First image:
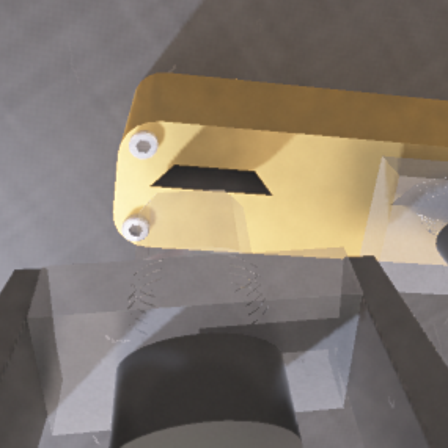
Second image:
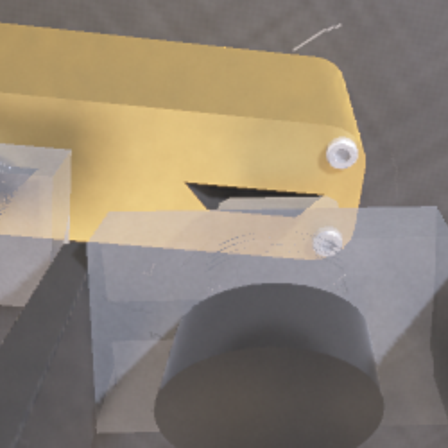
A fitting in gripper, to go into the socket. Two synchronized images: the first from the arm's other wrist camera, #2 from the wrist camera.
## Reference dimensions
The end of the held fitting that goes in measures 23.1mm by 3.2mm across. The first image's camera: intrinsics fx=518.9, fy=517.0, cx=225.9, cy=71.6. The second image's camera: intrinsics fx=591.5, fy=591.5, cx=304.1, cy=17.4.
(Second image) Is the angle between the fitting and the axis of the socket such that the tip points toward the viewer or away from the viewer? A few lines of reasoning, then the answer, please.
Tip at [278, 203]
50 mm back along its center line: [270, 385]
If it were straight, that would be at [278, 444]
The difference has a component of 53.5 px toward the viewer
At about 6.5 px/mm, that's 53.5 / 6.5 = 8.2 mm
Its rear end leans asin(8.2 / 50) = 9° that way, so its tip points away from the viewer
So: Away
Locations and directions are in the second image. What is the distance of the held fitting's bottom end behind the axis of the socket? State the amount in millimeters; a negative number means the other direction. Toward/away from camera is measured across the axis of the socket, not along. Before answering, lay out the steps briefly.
The second image: tip at [278, 203], socket at [253, 201]
The first image: tip at [190, 195], socket at [213, 179]
Let g be the gap along the axis, d the offset away from the second image's camera, and s the offset to the right in the second image
s ≈ 5.3 mm
In the second image it looks 0.3 mm out along the axis: 0.55 g + 0.83 d - 0.03 s = 0.3
In the first image it looks 2.9 mm out along the axis: 0.46 g - 0.87 d - 0.14 s = 2.9
Solving: g = 4.0 mm, d = -2.1 mm
So: -2.1
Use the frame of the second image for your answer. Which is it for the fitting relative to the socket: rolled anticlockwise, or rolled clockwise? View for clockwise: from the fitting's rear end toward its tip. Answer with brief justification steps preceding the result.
Across its tip, its midline runs from [232, 204] to [325, 203]
Matched to the socket, that would run from [232, 198] to [325, 208]
So it's rolled about 7° anticlockwise
So: Anticlockwise
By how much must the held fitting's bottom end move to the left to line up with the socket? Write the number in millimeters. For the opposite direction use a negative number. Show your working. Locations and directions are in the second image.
Tip at [278, 203], socket at [253, 201]
Gap along the axis ≈ 3.9 mm
Pushed straight in, it lands at [278, 193]
Its miss has a component of 25.4 px to the right
Scale that way ≈ 4.81 px/mm
Offset = 25.4 / 4.81 = 5.3 mm
So: 5.3
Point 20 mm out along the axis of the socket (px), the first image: [219, 227]
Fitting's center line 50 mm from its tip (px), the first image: [204, 427]
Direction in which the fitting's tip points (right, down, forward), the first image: [-0.10, -0.43, 0.90]
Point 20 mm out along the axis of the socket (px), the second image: [248, 266]
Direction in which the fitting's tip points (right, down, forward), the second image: [-0.02, -0.12, 0.99]
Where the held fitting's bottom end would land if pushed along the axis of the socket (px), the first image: [190, 187]
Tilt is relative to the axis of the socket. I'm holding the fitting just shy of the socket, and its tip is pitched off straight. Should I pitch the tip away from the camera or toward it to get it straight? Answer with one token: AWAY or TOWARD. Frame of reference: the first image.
AWAY
